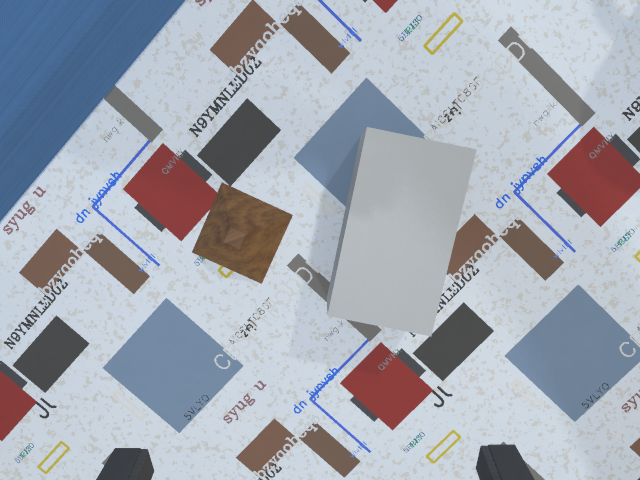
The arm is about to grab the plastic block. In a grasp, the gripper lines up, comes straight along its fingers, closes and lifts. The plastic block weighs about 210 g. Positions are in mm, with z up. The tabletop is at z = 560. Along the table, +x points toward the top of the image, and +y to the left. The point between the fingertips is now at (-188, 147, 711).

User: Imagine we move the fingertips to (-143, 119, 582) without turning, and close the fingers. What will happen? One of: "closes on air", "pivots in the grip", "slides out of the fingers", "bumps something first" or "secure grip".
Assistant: secure grip
